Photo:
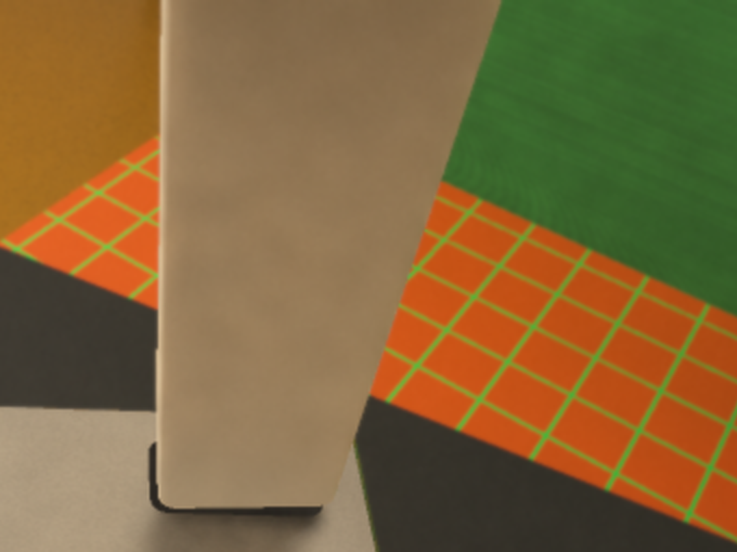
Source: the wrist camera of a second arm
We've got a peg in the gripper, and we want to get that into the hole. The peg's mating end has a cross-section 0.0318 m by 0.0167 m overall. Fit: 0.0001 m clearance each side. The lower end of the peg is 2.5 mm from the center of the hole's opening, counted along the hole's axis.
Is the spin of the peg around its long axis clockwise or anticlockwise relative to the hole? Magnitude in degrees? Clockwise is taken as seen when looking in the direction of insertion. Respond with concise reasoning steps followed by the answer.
Across its bottom, its midline runs from x=157, y=471 to x=330, y=468
Matched to the hole, that would run from x=157, y=471 to x=330, y=468
So it's rolled about 0°
=> 0°
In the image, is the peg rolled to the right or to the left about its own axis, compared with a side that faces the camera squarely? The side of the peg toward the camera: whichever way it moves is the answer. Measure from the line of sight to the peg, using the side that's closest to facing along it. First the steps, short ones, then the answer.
Across its bottom, its midline runs from x=157, y=471 to x=330, y=468
Square to the camera, that would run from x=158, y=457 to x=331, y=483
So it's rolled about 12° to the right
=> Right
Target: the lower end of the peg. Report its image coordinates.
x=244, y=469
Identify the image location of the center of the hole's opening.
x=234, y=477
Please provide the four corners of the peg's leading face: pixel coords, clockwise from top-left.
x=156, y=436, x=324, y=433, x=337, y=505, x=158, y=508
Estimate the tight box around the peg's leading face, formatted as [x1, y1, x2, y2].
[156, 433, 337, 508]
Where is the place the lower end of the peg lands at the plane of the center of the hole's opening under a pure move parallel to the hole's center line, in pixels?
x=241, y=478
